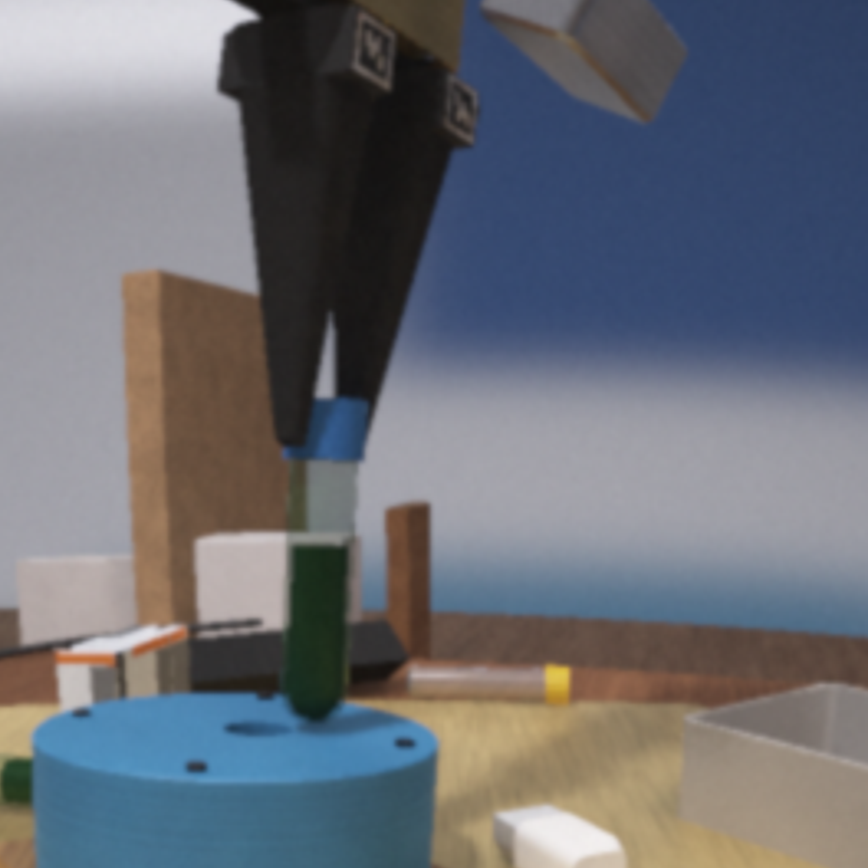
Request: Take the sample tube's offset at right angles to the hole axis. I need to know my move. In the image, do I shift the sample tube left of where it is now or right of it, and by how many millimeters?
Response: Left of it, 14.0 mm
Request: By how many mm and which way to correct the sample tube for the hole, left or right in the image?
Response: 14.0 mm left
